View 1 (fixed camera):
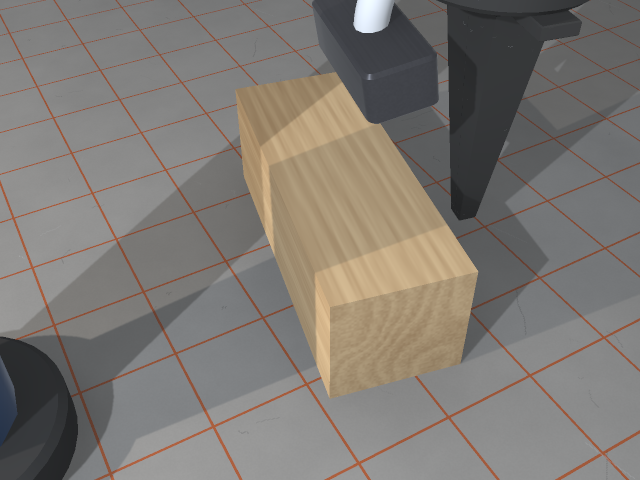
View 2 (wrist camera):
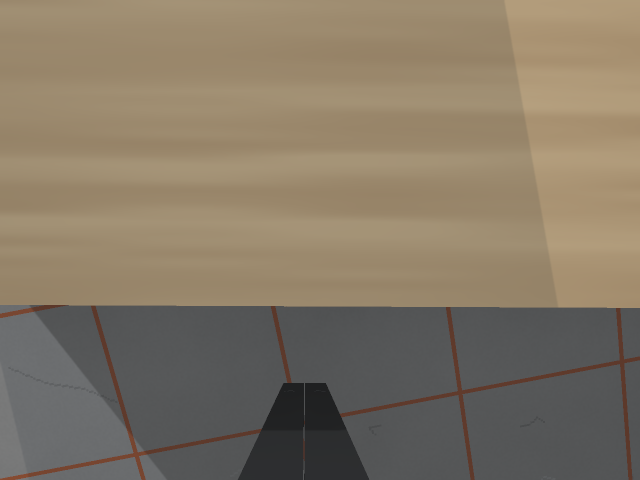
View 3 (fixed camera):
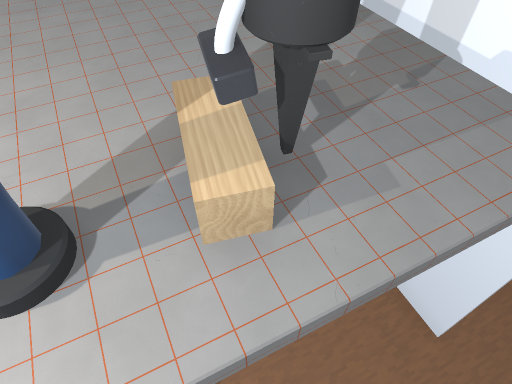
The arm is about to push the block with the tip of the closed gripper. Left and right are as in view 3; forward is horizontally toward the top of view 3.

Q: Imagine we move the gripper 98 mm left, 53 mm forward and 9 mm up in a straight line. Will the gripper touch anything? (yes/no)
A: yes
